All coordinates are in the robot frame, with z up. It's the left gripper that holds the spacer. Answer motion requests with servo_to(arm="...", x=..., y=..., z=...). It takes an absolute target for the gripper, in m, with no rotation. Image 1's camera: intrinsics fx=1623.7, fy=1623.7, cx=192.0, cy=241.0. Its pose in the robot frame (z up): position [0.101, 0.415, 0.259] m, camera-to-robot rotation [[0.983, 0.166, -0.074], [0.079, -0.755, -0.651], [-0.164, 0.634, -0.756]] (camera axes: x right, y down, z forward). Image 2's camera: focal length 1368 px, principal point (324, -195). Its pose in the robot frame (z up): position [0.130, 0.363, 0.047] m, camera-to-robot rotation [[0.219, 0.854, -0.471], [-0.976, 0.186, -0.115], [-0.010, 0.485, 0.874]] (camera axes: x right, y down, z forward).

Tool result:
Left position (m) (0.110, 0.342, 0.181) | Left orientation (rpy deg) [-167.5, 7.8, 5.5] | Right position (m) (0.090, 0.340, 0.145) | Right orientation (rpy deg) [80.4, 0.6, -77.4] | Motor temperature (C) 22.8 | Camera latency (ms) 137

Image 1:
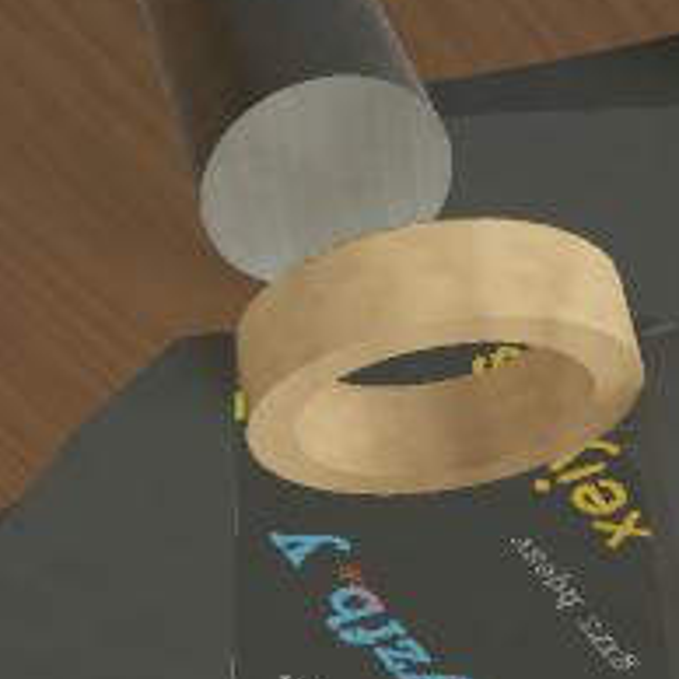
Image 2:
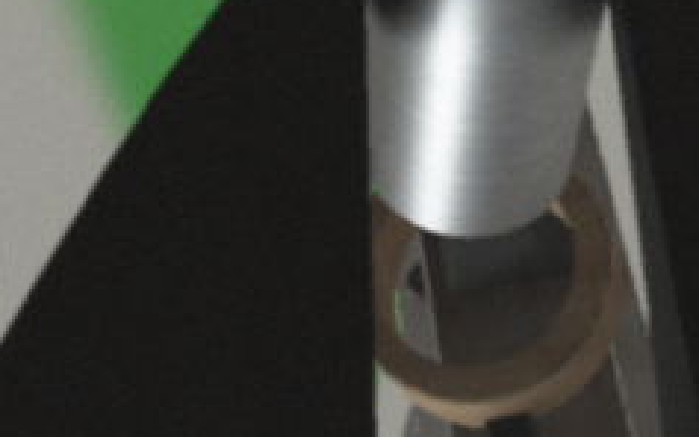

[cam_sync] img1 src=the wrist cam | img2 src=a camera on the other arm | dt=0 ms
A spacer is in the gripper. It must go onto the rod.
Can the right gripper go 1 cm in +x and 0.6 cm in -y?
servo_to(arm="right", x=0.100, y=0.334, z=0.145)
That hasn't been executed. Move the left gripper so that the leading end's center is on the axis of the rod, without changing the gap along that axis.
servo_to(arm="left", x=0.107, y=0.343, z=0.182)
